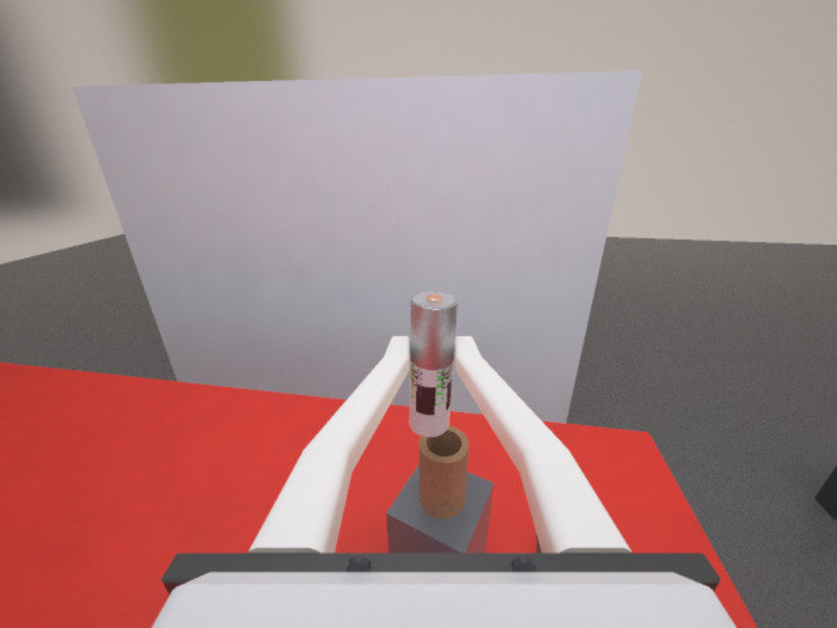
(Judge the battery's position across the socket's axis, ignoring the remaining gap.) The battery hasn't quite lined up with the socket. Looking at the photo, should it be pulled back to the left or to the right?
It should be pulled back to the right.

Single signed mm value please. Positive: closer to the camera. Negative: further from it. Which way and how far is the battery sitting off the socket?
18

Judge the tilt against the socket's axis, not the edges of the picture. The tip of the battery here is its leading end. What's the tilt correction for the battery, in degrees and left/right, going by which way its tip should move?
2° right

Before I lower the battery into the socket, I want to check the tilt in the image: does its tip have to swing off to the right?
Yes

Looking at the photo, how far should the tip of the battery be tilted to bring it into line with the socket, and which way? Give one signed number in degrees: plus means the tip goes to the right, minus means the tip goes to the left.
2°

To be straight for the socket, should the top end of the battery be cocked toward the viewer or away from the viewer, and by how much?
Toward the viewer, 2°

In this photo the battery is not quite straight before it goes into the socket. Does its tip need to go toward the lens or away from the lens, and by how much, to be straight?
Away from the lens, 2°

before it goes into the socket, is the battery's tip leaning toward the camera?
yes
